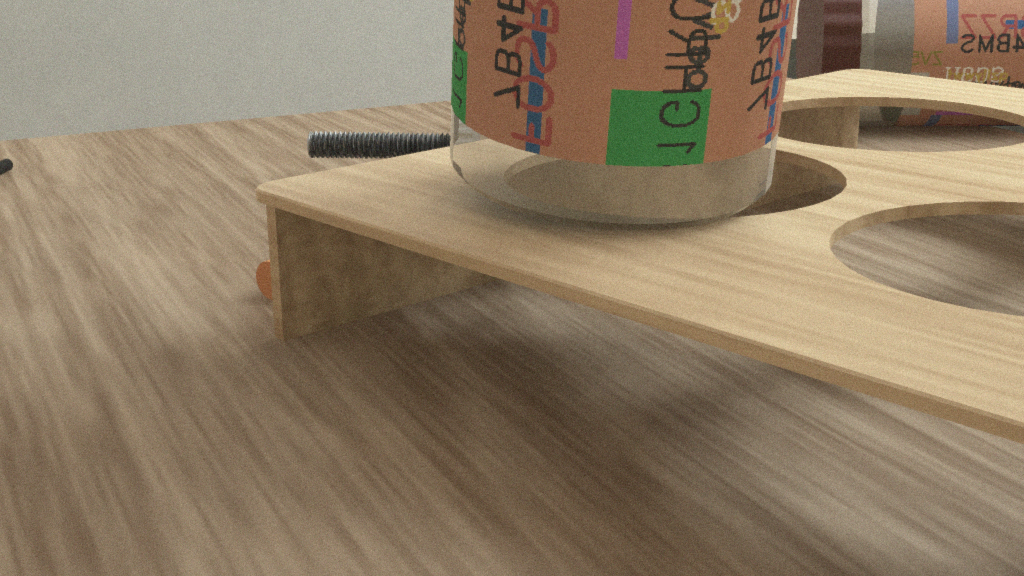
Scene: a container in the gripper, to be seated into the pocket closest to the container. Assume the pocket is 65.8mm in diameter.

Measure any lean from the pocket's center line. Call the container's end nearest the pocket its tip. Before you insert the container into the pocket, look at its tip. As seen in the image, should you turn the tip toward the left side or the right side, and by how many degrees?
The right side, 4 degrees
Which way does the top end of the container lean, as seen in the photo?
Right
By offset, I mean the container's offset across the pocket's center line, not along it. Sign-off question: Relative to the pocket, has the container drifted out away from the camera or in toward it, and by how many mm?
In toward the camera, 15.6 mm
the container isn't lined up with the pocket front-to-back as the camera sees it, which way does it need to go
back, away from the camera
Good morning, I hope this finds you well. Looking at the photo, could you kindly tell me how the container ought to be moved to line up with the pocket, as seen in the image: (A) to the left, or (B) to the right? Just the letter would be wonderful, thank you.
B
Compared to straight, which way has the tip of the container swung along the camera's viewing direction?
Away from the camera
